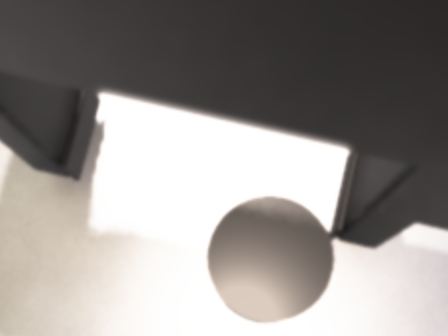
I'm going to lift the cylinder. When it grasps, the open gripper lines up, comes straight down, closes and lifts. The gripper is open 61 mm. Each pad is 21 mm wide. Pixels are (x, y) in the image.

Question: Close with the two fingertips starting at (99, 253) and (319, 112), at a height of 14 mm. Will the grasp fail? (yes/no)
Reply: yes
